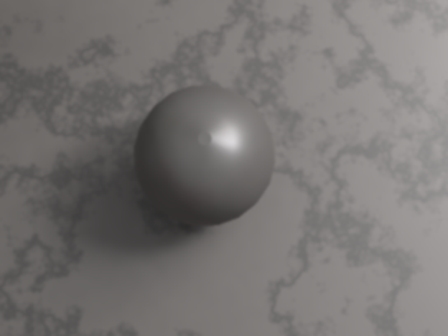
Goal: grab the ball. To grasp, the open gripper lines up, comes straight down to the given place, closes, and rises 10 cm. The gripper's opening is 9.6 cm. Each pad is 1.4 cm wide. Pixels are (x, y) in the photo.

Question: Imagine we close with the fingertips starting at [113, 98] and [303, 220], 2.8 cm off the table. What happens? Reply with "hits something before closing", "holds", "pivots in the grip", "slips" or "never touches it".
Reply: holds
